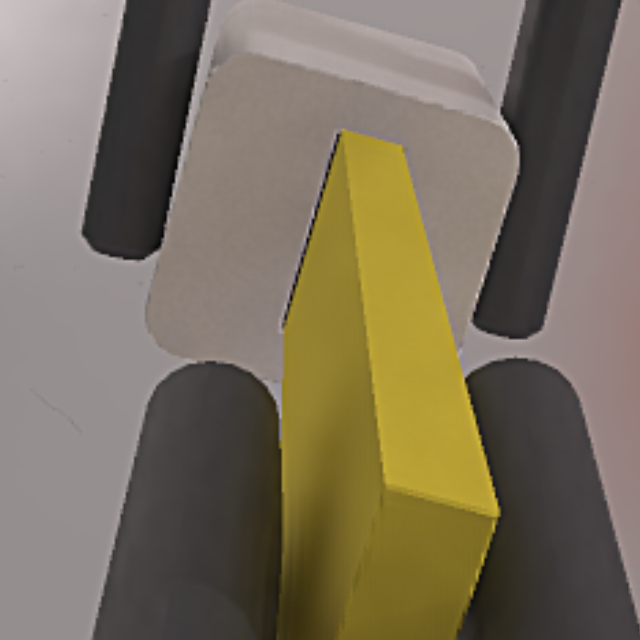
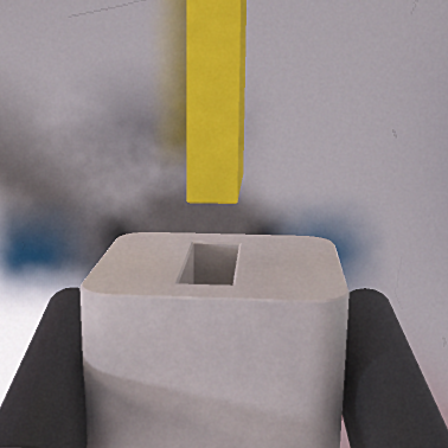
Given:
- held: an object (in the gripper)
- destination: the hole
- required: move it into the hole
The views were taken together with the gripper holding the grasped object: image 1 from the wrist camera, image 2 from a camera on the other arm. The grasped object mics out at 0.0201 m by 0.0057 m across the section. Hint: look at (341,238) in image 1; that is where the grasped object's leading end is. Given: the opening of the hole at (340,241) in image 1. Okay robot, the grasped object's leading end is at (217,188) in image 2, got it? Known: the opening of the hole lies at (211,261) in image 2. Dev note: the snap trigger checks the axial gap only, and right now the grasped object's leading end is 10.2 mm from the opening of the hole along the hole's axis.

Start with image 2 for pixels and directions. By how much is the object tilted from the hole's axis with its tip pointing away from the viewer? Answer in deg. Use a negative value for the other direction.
0
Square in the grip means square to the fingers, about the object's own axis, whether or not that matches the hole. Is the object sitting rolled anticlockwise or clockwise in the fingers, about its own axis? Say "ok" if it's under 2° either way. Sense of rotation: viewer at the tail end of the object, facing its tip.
Clockwise
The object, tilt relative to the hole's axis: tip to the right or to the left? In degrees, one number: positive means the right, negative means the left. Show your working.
Tip at (217,188)
20 mm back along its center line: (219,20)
If it were straight, that would be at (219,20)
The difference has a component of 0.0 px to the left
At about 8.48 px/mm, that's 0.0 / 8.48 = 0.0 mm
Its tail end leans asin(0.0 / 20) = 0° that way
Answer: 0
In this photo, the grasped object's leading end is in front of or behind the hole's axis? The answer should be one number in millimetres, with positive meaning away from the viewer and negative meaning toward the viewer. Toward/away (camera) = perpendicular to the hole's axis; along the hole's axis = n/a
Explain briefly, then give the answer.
Image 2: tip at (217,188), hole at (211,261)
Image 1: tip at (341,238), hole at (340,241)
Let g be the gap along the axis, d the offset away from image 2's camera, and s the offset to the right in image 2
s ≈ 0.7 mm
In image 2 it looks 9.1 mm out along the axis: 0.97 g + 0.26 d = 9.1
In image 1 it looks -0.3 mm out along the axis: 0.25 g + 0.92 d - 0.28 s = -0.3
Solving: g = 10.2 mm, d = -2.9 mm
Answer: -2.9
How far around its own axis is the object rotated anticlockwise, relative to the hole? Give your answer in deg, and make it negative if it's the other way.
0
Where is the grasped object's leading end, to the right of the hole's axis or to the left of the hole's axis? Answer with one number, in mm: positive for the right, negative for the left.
0.7
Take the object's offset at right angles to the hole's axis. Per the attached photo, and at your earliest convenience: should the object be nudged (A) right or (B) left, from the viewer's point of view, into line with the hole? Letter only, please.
B
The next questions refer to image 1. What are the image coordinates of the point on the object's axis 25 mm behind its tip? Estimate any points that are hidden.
(349,315)
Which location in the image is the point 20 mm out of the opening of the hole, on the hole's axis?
(345,298)
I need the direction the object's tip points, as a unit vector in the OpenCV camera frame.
[0.00, -0.29, 0.96]
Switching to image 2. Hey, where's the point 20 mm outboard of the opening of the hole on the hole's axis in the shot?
(212,106)
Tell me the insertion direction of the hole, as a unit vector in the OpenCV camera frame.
[-0.01, 0.96, 0.29]
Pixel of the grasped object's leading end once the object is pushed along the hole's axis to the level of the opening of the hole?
(216,266)
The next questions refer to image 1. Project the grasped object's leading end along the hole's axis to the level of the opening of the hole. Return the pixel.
(339,212)
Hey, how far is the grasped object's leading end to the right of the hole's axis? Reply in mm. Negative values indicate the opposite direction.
-0.1
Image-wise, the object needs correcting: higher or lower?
Lower
